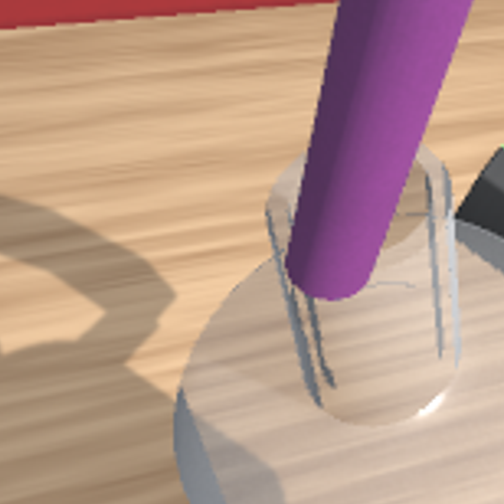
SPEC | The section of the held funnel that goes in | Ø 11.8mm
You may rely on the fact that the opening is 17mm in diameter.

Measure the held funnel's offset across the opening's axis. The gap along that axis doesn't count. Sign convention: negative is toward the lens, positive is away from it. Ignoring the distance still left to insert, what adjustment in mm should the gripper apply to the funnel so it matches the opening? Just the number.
9.9

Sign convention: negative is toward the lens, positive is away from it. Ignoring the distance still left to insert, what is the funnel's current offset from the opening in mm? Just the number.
-9.9

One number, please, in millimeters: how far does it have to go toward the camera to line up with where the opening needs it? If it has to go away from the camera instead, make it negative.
-9.9 mm

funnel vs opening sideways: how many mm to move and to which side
4.6 mm, right

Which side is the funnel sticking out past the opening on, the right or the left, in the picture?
left

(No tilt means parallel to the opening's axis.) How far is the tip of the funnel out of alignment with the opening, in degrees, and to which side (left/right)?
17 degrees, left

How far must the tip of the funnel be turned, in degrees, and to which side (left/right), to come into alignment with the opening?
17 degrees, right

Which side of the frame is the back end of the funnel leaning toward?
Right
